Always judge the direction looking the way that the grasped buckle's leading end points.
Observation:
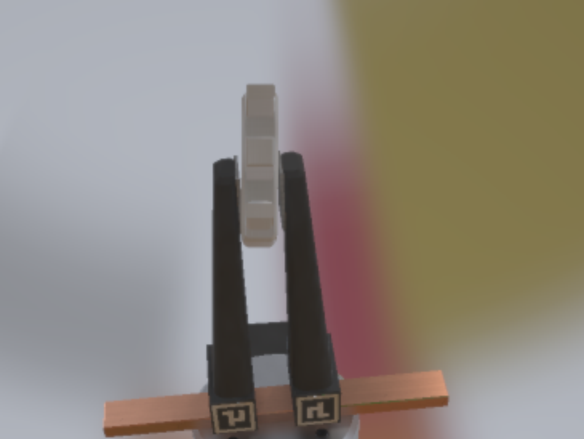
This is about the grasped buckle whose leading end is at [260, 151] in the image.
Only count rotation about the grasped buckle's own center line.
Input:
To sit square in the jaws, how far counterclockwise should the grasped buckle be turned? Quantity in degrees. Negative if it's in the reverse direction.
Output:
-6
